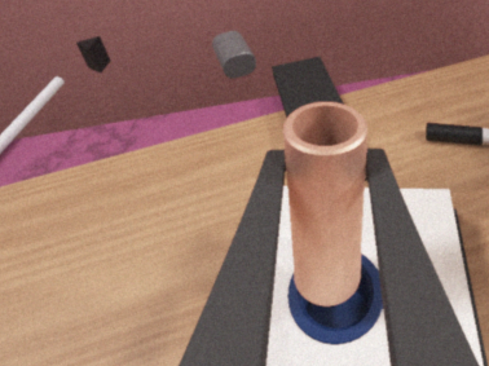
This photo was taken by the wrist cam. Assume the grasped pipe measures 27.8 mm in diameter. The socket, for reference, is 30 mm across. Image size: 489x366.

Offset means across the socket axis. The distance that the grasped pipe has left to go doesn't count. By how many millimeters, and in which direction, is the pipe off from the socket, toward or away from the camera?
1.0 mm toward the camera

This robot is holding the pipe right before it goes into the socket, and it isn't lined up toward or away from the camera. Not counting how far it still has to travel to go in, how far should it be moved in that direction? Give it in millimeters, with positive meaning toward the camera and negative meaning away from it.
-1.0 mm

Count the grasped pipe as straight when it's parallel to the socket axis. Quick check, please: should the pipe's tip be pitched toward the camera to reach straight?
No

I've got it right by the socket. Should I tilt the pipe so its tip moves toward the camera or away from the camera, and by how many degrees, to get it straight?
Tip away from the camera, 5°

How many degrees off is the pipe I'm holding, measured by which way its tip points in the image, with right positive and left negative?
-4°

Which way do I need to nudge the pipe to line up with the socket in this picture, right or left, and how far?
Right, 2.9 mm
